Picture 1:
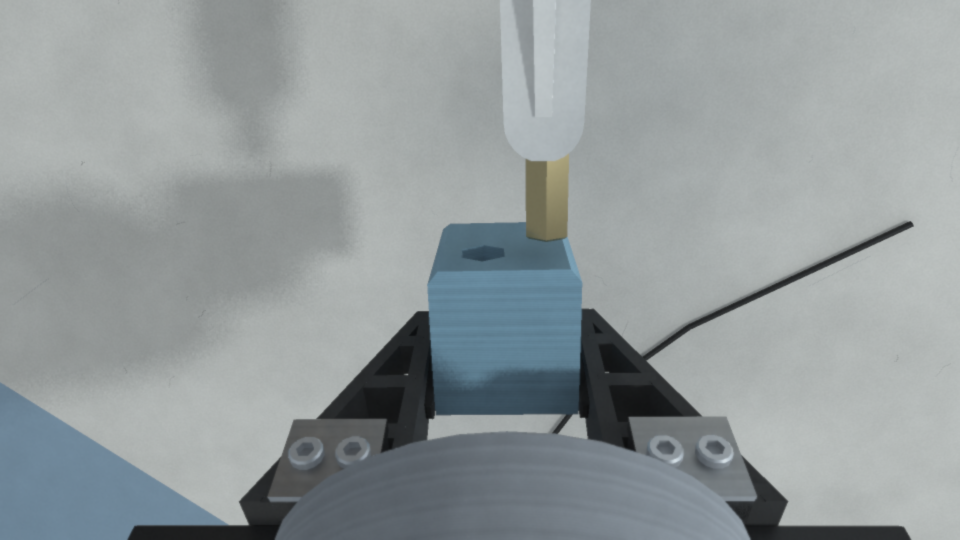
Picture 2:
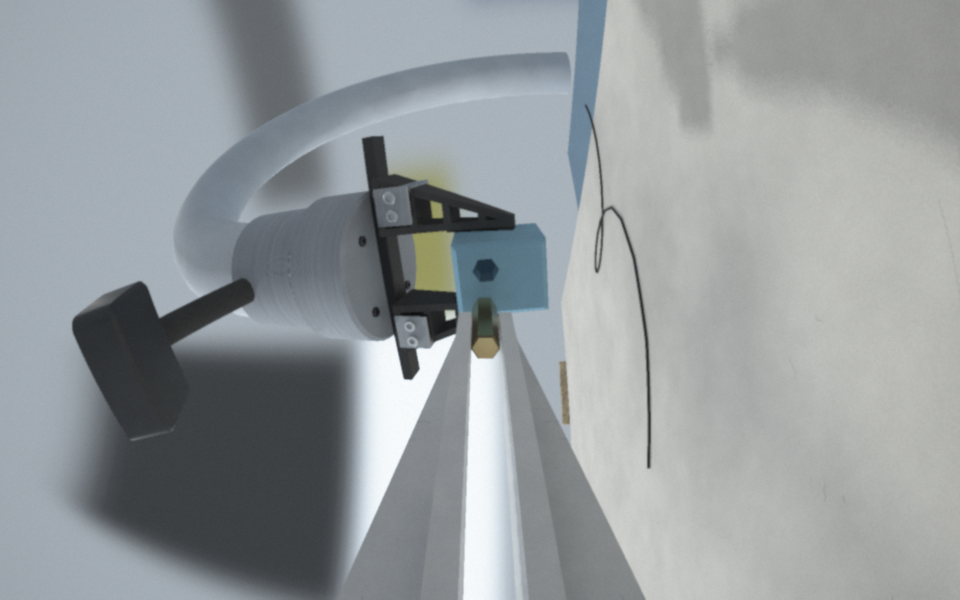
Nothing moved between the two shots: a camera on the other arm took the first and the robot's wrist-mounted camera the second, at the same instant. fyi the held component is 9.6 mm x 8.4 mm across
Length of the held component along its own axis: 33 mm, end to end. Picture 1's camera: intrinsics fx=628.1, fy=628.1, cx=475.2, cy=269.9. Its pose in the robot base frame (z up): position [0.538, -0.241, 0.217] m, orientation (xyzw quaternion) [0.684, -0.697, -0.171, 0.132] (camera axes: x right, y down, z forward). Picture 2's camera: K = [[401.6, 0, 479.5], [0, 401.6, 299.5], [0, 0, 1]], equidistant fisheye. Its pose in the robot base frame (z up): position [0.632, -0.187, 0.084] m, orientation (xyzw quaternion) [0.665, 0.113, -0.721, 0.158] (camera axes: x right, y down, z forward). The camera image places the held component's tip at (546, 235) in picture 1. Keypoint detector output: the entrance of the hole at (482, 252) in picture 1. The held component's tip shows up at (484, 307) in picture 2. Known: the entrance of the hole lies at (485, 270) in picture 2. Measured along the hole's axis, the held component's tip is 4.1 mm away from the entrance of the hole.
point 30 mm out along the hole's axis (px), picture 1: (478, 107)
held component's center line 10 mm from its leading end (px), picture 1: (547, 188)
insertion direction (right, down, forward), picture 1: [0.03, 0.93, 0.36]
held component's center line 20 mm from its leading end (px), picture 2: (485, 329)
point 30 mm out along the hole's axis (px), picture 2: (487, 299)
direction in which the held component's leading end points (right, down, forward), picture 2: [0.00, -0.37, 0.93]
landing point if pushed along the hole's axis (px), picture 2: (484, 303)
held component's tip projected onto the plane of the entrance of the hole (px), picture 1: (546, 254)

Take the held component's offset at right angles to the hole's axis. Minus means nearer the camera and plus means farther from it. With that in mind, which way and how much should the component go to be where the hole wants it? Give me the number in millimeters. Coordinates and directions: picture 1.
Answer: +1.5 mm

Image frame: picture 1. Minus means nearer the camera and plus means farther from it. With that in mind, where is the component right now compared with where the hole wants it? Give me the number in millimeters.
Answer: -1.5 mm

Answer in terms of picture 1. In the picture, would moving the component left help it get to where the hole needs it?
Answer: Yes

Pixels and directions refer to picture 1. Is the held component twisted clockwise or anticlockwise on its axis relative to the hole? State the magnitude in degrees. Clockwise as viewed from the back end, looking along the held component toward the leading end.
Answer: clockwise, 5 degrees

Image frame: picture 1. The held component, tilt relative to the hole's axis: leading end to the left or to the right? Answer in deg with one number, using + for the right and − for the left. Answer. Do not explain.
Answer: 0

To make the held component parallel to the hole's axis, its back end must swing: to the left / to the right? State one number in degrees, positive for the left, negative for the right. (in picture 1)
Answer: 0

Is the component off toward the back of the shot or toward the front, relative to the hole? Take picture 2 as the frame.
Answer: Toward the back

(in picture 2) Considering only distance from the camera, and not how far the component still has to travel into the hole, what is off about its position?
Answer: It is too far from the camera
